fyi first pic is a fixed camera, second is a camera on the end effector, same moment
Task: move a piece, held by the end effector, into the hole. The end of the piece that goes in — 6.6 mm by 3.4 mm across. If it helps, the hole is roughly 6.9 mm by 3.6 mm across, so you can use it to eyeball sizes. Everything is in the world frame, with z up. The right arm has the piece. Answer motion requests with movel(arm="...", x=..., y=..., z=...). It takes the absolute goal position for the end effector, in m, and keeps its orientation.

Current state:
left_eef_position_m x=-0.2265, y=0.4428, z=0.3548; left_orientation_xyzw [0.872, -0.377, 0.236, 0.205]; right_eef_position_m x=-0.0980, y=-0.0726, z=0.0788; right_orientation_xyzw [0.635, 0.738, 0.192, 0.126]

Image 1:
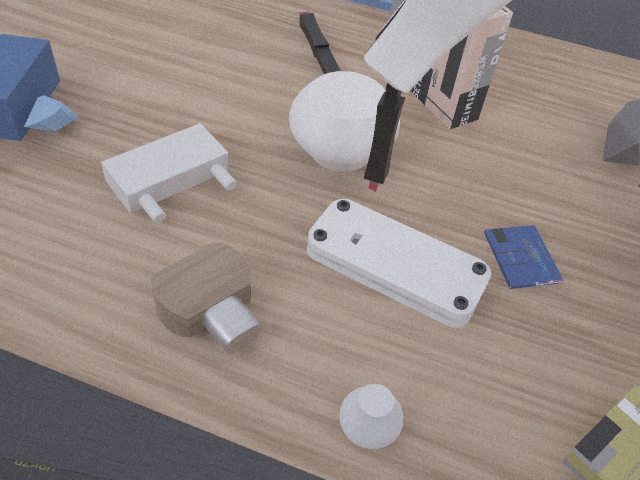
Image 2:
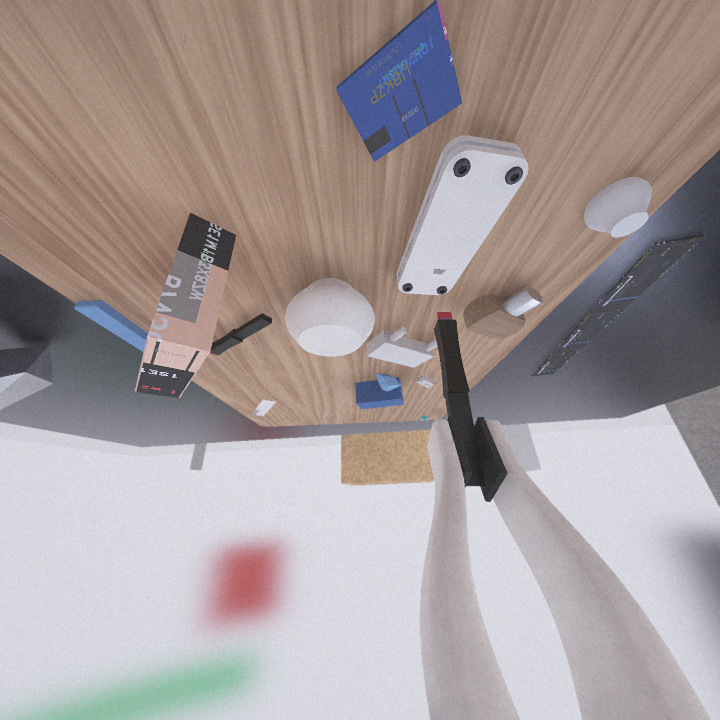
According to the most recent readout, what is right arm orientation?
[0.635, 0.738, 0.192, 0.126]

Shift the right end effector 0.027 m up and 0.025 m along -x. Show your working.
Now at x=-0.0980, y=-0.0726, z=0.0788
Move by x=-0.0250, y=0.0000, z=0.0270
x: -0.0980 - 0.0250 = -0.1230
y: -0.0726 + 0.0000 = -0.0726
z: 0.0788 + 0.0270 = 0.1058
Answer: movel(arm="right", x=-0.1230, y=-0.0726, z=0.1058)

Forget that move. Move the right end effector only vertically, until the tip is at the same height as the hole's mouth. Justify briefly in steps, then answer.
Now at x=-0.0980, y=-0.0726, z=0.0788
Move by x=0.0000, y=0.0000, z=-0.0288
x: -0.0980 + 0.0000 = -0.0980
y: -0.0726 + 0.0000 = -0.0726
z: 0.0788 - 0.0288 = 0.0500
Answer: movel(arm="right", x=-0.0980, y=-0.0726, z=0.0500)
